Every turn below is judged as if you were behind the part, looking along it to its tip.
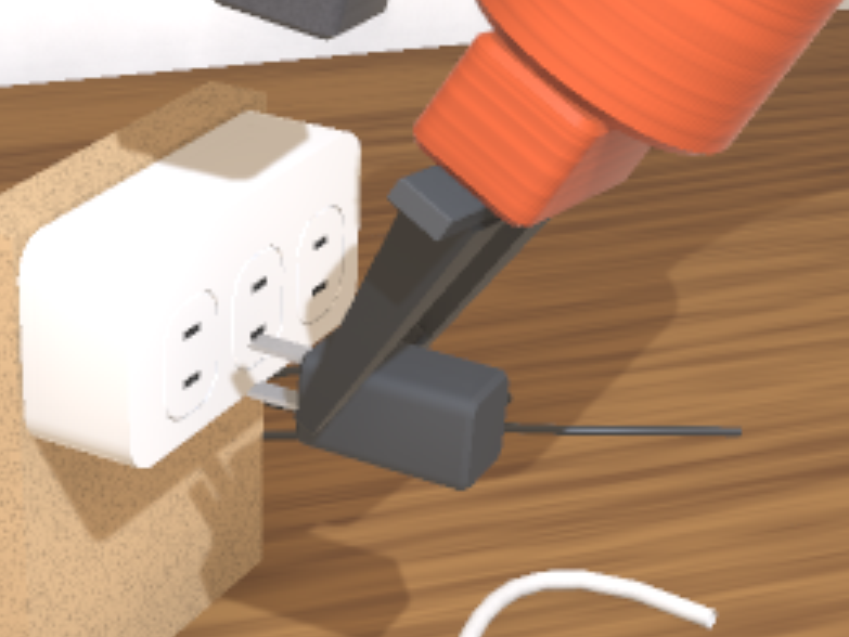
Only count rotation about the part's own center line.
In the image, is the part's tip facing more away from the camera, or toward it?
away
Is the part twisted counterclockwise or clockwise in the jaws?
counterclockwise
